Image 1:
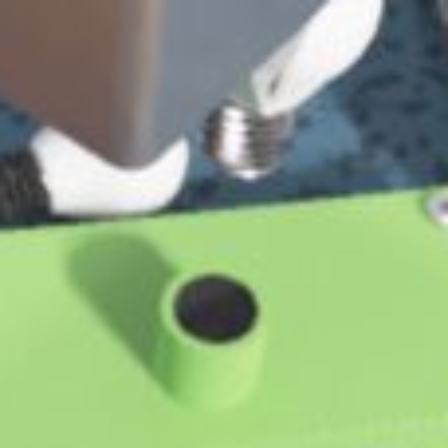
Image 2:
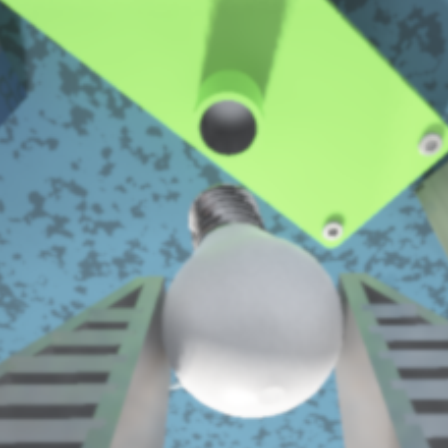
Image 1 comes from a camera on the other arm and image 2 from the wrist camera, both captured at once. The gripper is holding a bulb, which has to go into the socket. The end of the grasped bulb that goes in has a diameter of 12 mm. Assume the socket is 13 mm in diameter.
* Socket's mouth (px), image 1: [215, 308]
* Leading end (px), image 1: [237, 148]
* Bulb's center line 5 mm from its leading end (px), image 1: [246, 120]
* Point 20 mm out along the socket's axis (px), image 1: [227, 222]
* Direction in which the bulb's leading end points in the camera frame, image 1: [-0.15, 0.74, 0.65]
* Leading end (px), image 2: [223, 212]
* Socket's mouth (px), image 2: [228, 129]
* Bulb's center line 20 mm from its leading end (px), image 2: [243, 292]
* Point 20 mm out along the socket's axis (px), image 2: [225, 170]
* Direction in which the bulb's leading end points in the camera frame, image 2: [-0.17, -0.66, 0.73]
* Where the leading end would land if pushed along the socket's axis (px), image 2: [228, 128]
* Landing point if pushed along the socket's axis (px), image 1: [215, 308]
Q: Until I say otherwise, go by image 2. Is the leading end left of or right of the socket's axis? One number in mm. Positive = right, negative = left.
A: 0.0
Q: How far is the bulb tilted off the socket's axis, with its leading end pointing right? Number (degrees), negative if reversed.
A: -10
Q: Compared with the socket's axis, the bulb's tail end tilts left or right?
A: Right
